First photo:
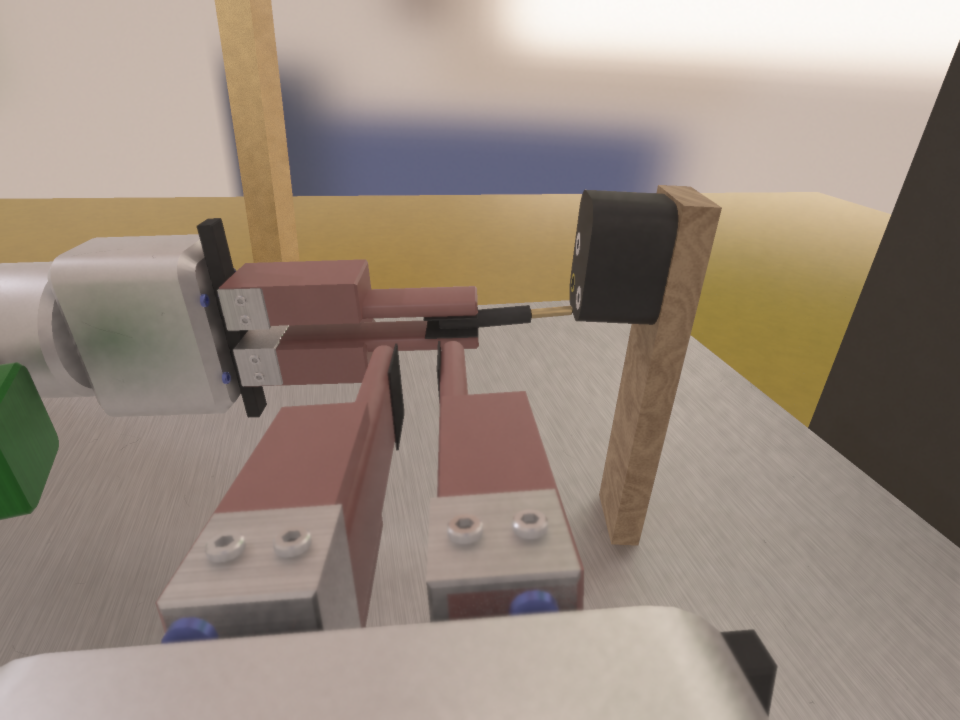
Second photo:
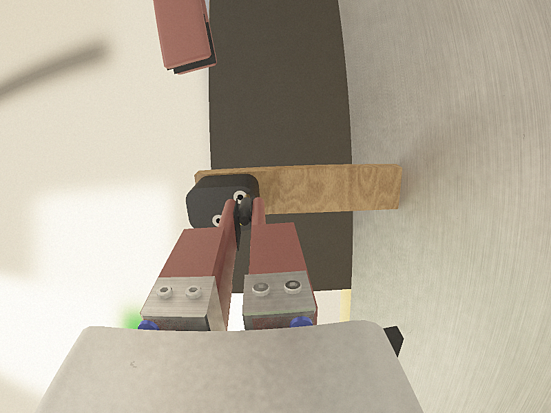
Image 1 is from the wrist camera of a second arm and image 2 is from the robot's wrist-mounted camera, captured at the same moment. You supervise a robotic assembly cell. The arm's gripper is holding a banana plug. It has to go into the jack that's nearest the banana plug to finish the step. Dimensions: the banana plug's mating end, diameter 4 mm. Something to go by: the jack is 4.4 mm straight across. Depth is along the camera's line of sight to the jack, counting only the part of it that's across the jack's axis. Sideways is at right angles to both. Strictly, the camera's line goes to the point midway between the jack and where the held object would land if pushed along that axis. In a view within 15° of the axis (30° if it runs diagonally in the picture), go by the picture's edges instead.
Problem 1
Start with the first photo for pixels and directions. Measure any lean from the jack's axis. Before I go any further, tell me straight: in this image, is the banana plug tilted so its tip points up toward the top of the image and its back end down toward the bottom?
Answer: Yes
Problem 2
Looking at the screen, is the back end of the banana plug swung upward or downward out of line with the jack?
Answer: downward
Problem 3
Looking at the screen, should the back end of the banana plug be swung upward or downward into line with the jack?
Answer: upward
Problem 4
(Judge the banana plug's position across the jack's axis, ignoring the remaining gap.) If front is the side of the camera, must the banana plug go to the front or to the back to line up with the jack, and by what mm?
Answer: To the front, 1 mm.
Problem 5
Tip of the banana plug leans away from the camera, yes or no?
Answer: Yes
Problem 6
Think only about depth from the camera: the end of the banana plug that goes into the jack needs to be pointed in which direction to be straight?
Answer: Toward the camera
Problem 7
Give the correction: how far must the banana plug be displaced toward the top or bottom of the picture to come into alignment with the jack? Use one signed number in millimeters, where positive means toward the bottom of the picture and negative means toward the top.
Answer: -5 mm
